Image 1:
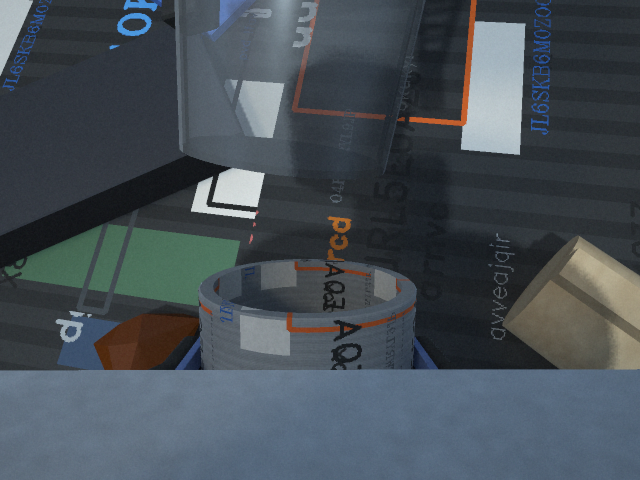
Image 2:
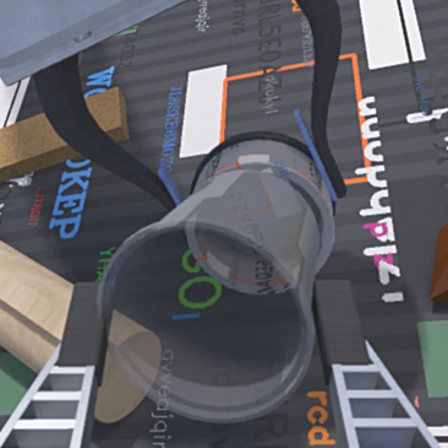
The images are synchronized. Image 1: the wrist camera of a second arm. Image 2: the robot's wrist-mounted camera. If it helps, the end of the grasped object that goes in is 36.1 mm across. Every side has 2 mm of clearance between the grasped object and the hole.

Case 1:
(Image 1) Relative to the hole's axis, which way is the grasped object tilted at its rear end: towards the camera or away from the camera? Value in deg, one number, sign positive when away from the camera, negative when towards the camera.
-8
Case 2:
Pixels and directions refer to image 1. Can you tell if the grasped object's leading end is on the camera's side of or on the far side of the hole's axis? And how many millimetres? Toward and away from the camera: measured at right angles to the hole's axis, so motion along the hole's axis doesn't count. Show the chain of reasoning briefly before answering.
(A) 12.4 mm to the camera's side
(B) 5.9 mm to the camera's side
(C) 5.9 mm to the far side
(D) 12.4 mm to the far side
Image 1: leading end at [284, 156], hole at [308, 282]
Image 2: leading end at [250, 235], hole at [258, 231]
Let g be the gap along the axis, d the offset away from image 1's camera, and s the offset to the right in image 1
s ≈ -4.6 mm
In image 1 it looks 22.3 mm out along the axis: 0.96 g + 0.27 d + 0.01 s = 22.3
In image 2 it looks 1.1 mm out along the axis: 0.47 g + 0.76 d + 0.44 s = 1.1
Solving: g = 26.8 mm, d = -12.4 mm
Answer: A
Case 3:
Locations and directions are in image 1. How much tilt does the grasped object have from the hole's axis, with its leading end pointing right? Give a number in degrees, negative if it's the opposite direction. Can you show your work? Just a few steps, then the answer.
Leading end at [284, 156]
20 mm back along its center line: [296, 35]
If it were straight, that would be at [283, 37]
The difference has a component of 13.1 px right
At about 5.96 px/mm, that's 13.1 / 5.96 = 2.2 mm
Its rear end leans asin(2.2 / 20) = 6° that way, so its leading end points left
Answer: -6
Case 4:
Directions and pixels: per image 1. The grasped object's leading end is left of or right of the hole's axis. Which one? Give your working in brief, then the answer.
Leading end at [284, 156], hole at [308, 282]
Gap along the axis ≈ 26.6 mm
Pushed straight in, it lands at [285, 299]
Its miss has a component of 23.0 px left
Scale that way ≈ 4.95 px/mm
Offset = 23.0 / 4.95 = 4.6 mm
Answer: Left
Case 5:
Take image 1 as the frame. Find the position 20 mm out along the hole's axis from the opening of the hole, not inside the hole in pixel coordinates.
[308, 188]
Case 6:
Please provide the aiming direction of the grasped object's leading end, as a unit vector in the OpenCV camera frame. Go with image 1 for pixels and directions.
[-0.13, 0.94, 0.31]
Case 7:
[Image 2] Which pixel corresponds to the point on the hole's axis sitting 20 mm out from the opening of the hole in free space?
[255, 265]
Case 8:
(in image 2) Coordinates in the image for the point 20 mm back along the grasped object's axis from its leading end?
[231, 268]
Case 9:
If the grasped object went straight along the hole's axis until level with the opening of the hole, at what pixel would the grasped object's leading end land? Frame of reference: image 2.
[255, 192]
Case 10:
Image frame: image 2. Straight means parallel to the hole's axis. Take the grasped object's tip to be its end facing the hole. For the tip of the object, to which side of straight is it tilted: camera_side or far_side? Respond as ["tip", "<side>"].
["tip", "far_side"]
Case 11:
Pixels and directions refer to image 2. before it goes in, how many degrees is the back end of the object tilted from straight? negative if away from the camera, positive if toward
+4°
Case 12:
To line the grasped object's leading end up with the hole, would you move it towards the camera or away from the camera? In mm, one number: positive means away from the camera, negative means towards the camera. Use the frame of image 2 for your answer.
13.0
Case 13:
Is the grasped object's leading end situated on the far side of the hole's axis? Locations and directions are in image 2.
No
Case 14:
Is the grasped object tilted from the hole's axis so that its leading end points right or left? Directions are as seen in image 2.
Right
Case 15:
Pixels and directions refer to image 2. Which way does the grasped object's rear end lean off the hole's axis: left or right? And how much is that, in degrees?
10° left
